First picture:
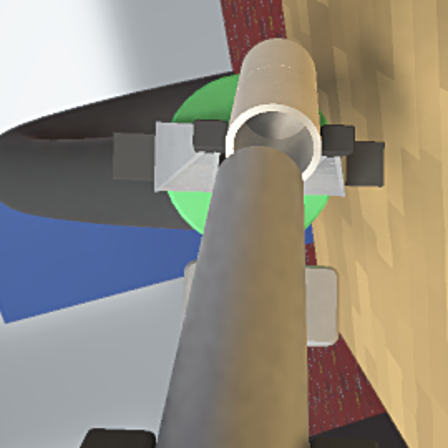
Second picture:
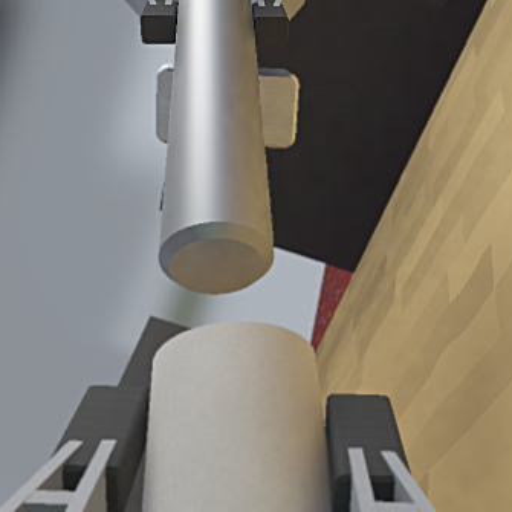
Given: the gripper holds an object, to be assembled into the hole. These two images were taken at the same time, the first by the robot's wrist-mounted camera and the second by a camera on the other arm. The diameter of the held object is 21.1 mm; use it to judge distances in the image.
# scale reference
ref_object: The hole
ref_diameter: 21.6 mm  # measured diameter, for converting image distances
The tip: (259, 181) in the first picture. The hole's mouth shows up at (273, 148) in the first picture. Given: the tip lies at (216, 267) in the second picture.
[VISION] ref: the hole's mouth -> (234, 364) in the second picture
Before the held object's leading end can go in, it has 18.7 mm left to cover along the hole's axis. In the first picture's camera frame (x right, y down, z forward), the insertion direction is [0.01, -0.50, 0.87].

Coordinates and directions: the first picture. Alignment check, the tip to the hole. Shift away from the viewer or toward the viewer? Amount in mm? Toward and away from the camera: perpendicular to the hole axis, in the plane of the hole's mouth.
Away, 0.1 mm
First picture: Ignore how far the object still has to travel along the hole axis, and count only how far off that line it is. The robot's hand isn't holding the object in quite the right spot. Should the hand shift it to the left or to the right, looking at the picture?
It should shift it to the right.
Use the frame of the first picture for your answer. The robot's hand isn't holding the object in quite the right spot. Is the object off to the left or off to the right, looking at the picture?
It's off to the left.
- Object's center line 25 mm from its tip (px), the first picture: (253, 240)
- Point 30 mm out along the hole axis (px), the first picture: (269, 207)
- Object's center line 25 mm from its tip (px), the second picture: (216, 169)
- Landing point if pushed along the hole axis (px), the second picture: (217, 365)
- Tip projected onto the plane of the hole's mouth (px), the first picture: (263, 147)
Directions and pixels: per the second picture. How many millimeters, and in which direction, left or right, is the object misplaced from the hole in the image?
2.7 mm, left
